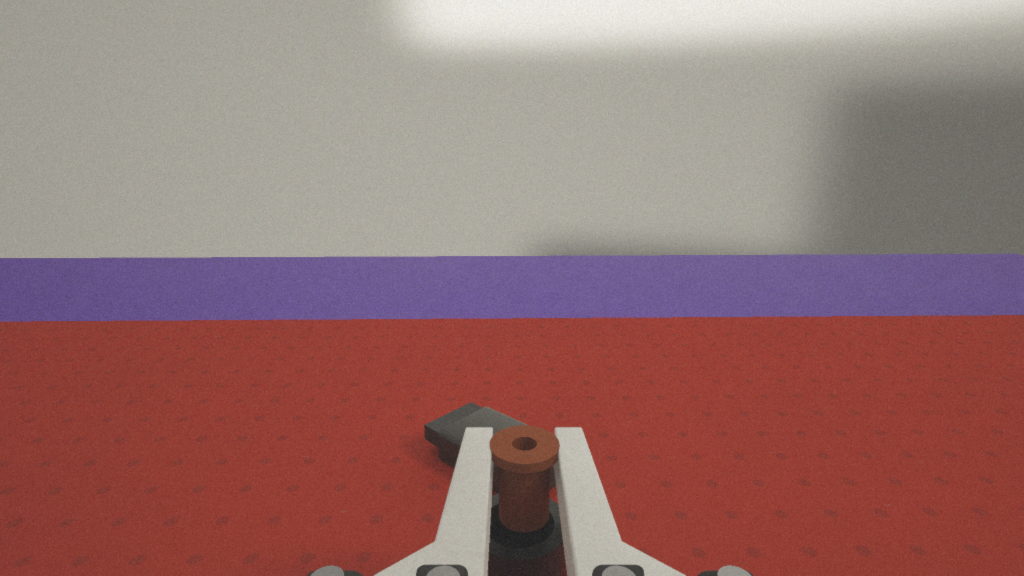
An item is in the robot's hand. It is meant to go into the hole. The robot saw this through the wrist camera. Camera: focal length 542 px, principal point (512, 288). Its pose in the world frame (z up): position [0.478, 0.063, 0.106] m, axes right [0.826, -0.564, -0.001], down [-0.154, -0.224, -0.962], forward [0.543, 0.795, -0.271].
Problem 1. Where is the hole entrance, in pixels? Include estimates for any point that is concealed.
(518, 522)
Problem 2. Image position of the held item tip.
(524, 514)
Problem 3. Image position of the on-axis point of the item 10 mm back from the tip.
(524, 472)
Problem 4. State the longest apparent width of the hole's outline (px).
62
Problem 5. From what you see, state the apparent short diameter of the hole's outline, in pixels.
43
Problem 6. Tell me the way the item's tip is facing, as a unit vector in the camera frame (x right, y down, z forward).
[0.00, 0.96, 0.27]
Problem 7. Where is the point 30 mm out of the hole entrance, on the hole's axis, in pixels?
(519, 385)
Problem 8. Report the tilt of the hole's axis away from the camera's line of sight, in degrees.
50.9
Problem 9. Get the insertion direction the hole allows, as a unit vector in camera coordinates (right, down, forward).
[0.00, 0.96, 0.27]
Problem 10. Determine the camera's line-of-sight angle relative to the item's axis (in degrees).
51.6
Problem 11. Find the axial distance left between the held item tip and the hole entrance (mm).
0.2
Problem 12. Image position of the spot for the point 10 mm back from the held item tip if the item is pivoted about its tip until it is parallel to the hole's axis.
(524, 472)
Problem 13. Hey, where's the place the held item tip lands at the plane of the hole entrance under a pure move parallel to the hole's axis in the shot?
(524, 515)
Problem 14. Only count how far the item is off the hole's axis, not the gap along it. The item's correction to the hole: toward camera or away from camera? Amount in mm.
Toward camera, 2.1 mm.
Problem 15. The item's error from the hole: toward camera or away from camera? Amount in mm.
Away from camera, 2.1 mm.
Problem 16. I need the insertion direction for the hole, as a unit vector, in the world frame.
[0.00, 0.00, -1.00]
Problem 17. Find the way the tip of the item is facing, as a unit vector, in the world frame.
[0.00, 0.00, -1.00]
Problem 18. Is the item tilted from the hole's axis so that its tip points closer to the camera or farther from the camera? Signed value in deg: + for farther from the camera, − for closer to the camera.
-0.1
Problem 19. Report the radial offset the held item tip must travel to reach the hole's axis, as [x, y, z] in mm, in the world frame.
[-2.0, -1.1, 0.0]
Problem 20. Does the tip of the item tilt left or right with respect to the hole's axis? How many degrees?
0.1° left
